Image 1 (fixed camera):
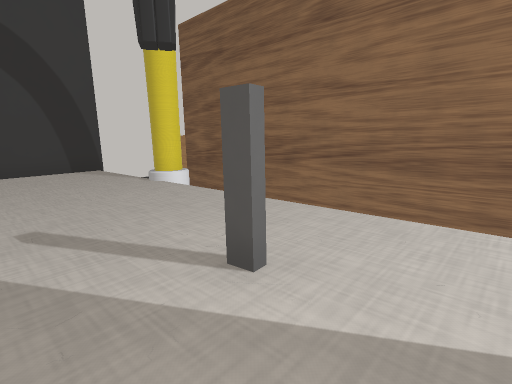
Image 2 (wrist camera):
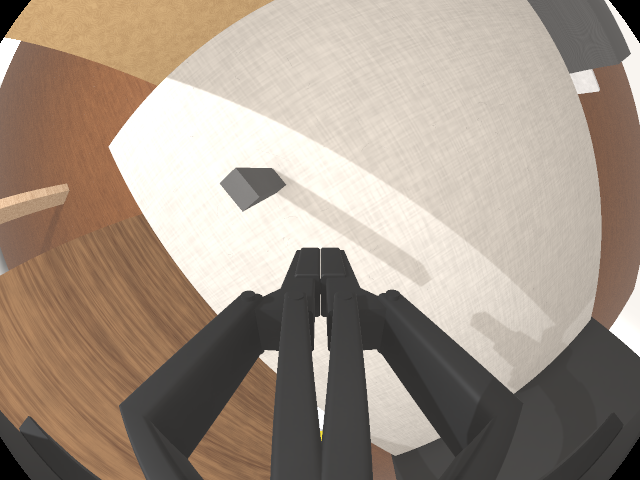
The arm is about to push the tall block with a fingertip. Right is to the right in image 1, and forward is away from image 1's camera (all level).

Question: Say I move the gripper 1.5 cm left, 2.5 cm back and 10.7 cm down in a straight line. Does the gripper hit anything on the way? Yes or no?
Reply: No
